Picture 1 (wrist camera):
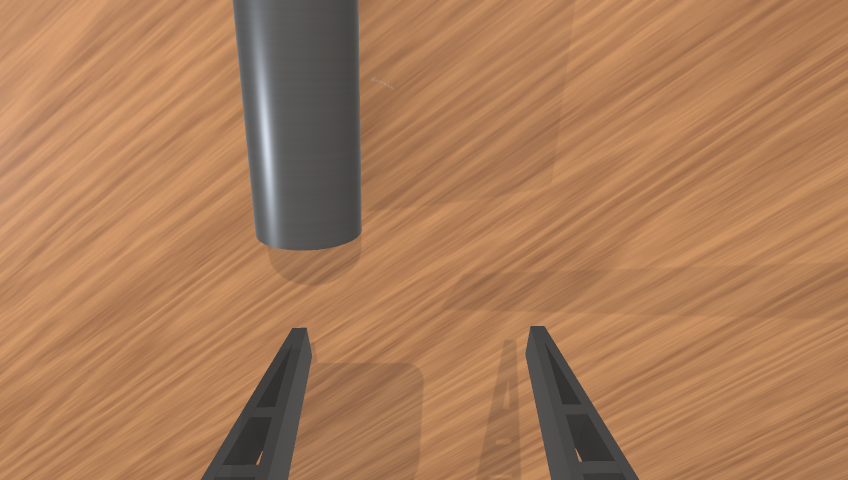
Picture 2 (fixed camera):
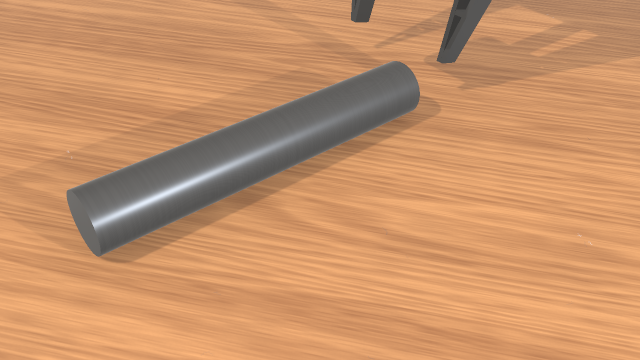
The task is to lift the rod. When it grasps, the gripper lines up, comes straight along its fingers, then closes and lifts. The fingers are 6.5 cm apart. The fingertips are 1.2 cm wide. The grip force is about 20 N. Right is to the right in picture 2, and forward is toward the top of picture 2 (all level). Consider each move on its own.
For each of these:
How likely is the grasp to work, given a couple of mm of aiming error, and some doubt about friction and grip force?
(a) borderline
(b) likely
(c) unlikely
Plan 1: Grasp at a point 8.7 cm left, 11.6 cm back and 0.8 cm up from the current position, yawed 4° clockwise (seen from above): c
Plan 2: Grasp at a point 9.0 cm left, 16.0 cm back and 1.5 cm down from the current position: c
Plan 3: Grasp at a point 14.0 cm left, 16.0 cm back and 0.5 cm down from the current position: b
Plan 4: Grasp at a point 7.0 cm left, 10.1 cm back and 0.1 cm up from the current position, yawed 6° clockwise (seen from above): a
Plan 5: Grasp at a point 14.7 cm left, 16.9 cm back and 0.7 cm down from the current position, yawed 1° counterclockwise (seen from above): c
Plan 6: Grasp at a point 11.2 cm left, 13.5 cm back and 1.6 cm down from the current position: b
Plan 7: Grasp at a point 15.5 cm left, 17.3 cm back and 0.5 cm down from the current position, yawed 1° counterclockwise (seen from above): c
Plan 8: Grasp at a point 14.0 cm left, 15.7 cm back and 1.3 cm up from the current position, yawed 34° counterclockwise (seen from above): c
